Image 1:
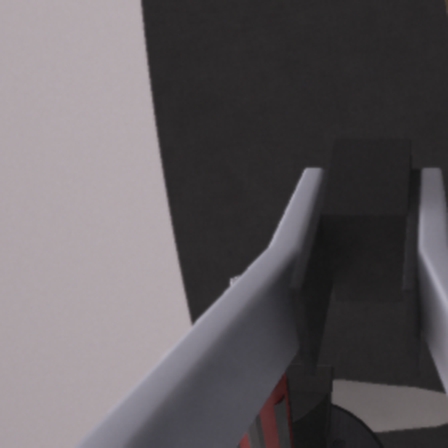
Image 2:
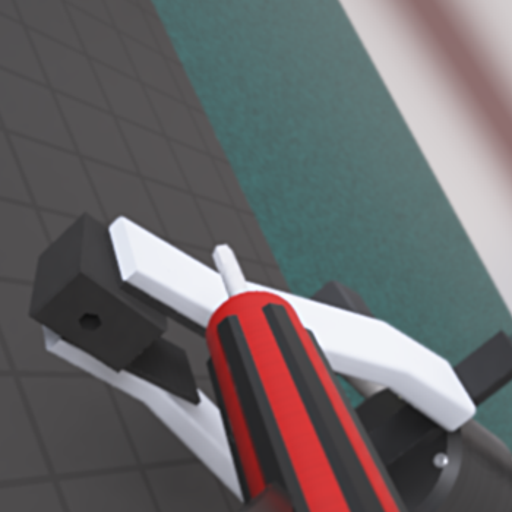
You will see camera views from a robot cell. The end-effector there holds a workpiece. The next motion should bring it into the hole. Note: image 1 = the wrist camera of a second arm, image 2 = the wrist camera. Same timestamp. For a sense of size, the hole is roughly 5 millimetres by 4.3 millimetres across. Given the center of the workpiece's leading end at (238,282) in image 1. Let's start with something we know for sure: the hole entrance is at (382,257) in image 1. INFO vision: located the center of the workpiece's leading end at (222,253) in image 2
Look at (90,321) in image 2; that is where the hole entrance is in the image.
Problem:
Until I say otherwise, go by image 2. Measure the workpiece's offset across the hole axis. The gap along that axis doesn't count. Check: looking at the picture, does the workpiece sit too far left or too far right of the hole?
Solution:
Too far right
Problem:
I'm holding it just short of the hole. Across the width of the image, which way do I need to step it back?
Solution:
To the left.
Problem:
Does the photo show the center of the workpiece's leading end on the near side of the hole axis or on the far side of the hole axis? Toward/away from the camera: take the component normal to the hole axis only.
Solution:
near side
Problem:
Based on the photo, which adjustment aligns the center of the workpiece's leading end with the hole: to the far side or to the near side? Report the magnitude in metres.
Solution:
0.0170 m to the far side
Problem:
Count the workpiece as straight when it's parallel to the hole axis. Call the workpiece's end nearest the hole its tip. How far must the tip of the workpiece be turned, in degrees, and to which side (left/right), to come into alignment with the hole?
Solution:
3 degrees, right
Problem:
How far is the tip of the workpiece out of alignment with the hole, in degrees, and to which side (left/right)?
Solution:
3 degrees, left
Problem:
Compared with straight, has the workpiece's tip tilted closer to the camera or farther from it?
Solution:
Farther from the camera.
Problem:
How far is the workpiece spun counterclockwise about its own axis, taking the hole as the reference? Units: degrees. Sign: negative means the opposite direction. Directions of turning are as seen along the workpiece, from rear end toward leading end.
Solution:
22
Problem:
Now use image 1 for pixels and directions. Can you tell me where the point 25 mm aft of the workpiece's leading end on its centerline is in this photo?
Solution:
(247,342)
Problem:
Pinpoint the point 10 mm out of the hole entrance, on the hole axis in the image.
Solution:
(385,285)
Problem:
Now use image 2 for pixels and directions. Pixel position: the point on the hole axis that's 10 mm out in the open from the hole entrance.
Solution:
(88,347)
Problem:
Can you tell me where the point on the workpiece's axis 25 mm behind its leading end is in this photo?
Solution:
(241,302)
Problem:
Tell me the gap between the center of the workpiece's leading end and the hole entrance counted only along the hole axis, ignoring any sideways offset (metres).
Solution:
0.0003
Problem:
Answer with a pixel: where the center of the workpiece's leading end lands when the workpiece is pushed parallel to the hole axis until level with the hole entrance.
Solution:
(222,252)
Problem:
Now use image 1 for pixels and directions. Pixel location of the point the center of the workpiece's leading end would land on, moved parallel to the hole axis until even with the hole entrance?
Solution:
(238,281)
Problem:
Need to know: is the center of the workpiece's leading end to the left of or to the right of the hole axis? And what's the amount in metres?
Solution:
0.0332 m left
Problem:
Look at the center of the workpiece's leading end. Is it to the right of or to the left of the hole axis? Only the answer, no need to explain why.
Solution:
left
